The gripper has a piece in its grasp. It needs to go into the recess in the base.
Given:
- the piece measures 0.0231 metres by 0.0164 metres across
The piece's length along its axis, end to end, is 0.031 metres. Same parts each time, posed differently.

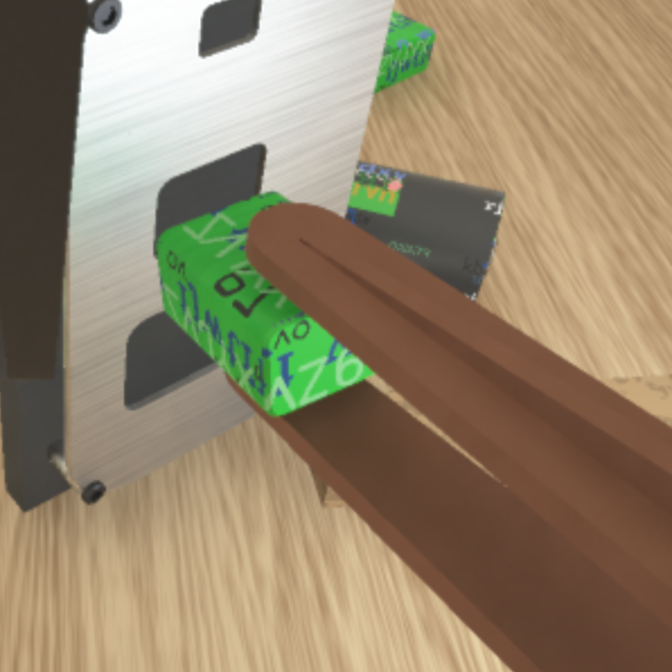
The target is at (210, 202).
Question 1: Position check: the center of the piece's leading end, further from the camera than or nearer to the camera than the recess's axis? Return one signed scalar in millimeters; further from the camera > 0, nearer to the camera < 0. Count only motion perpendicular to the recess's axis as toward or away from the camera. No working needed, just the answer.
-4.6
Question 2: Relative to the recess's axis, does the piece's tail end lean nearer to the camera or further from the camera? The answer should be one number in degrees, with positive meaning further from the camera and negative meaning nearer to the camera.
-14
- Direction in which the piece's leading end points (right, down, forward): [-0.41, -0.49, 0.77]

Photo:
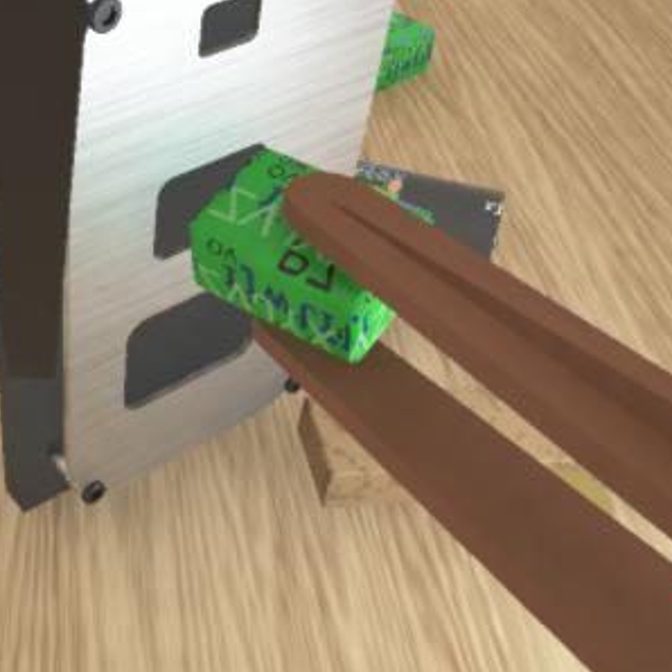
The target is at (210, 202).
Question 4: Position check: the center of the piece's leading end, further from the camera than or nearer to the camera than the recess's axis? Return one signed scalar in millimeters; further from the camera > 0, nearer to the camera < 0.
2.8
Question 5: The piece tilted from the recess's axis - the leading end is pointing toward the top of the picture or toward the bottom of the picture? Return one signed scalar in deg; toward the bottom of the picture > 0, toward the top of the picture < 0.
12
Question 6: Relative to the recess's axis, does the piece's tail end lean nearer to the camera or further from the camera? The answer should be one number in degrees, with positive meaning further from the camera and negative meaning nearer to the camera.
8
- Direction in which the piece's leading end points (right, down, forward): [-0.74, -0.43, 0.51]

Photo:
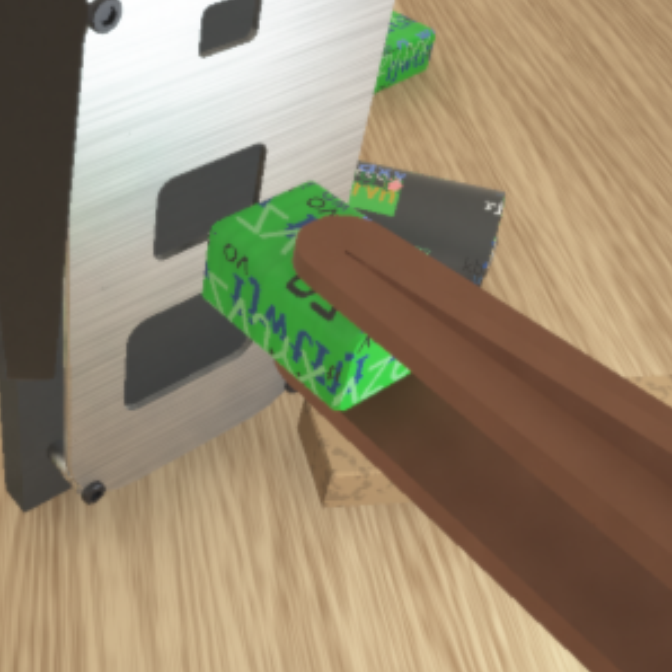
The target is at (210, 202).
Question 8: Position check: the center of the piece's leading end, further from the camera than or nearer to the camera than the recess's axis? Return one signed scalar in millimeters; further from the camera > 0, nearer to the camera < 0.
0.0
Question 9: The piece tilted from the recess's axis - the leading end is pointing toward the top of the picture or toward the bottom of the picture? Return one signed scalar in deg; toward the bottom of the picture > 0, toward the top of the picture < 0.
0
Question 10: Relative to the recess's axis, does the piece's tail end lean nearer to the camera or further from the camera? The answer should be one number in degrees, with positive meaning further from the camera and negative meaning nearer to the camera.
0
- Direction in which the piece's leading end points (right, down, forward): [-0.56, -0.57, 0.60]

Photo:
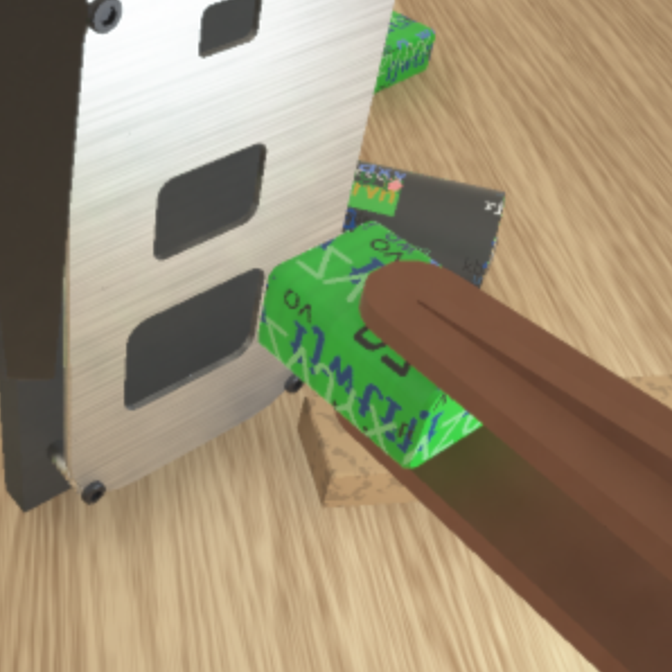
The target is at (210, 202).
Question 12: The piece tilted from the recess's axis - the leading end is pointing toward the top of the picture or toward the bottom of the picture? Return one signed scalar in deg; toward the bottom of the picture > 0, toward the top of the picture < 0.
0
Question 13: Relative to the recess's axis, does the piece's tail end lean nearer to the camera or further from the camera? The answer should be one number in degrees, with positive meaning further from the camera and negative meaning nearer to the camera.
0
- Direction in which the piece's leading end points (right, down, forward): [-0.56, -0.57, 0.60]

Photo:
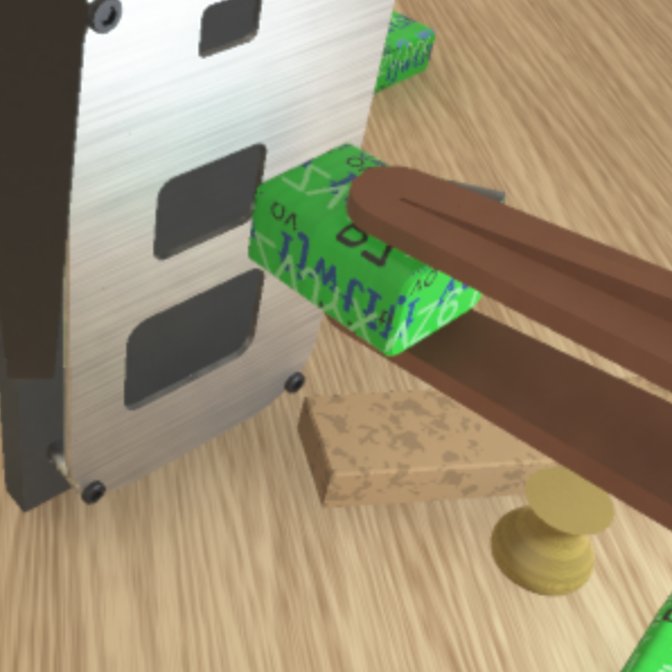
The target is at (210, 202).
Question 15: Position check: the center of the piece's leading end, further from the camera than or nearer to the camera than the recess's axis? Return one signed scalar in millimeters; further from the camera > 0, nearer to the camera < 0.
8.5
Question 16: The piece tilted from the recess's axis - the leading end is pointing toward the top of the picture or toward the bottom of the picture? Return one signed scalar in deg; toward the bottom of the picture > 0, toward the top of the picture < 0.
3
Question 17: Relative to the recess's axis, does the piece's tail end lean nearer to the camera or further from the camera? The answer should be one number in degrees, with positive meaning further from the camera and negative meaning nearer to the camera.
1
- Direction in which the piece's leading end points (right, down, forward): [-0.59, -0.54, 0.60]

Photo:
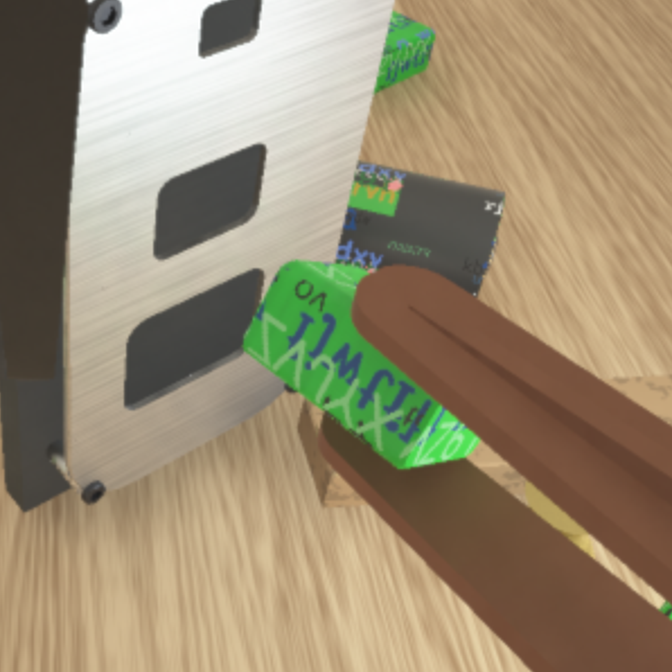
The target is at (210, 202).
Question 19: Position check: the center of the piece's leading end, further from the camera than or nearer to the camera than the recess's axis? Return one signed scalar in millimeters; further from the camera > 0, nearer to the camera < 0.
2.0
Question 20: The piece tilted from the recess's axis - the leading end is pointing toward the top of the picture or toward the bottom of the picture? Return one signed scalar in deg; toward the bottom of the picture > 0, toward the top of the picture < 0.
4
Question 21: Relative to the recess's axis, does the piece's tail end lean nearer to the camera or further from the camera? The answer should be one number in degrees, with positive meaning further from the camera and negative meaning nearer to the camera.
0
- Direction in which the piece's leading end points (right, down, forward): [-0.60, -0.52, 0.60]

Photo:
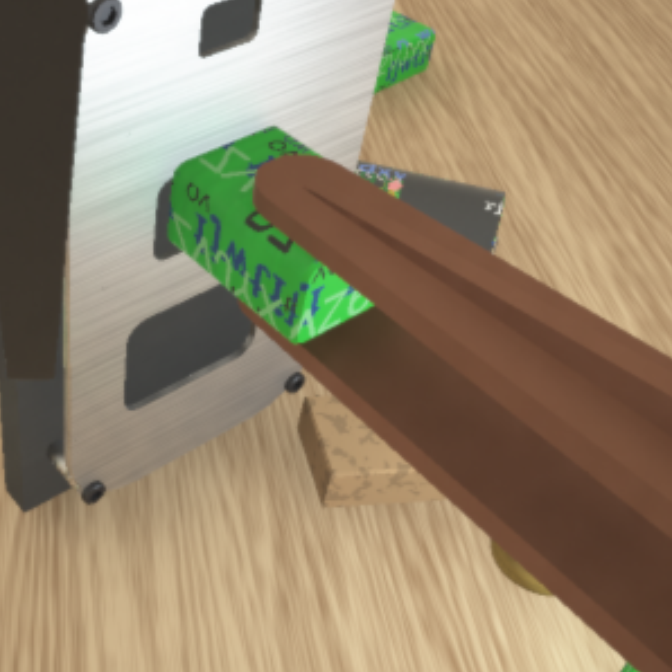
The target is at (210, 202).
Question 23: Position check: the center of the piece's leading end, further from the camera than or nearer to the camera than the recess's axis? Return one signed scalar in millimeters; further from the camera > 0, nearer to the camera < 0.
-1.9
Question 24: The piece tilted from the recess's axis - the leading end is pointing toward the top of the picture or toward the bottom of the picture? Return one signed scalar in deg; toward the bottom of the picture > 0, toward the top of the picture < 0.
0
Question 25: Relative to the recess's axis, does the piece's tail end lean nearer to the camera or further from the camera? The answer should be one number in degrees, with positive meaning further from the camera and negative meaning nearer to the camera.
0
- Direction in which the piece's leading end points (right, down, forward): [-0.56, -0.57, 0.60]

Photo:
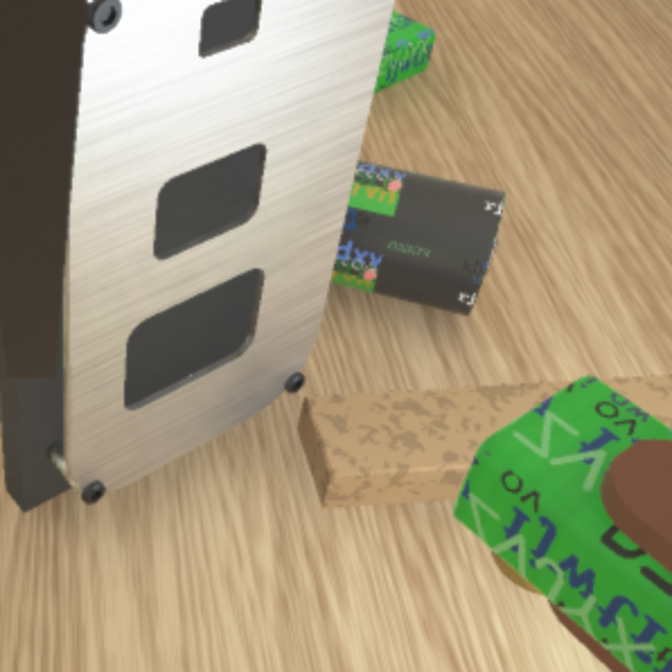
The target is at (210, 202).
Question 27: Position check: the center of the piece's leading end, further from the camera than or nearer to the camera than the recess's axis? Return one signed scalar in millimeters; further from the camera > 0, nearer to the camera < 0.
-0.1
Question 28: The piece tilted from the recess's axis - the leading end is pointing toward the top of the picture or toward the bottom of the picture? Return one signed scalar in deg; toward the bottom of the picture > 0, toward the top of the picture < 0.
0
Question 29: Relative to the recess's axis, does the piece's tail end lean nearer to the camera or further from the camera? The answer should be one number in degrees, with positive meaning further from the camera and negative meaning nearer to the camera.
0
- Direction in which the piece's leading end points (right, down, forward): [-0.56, -0.57, 0.60]
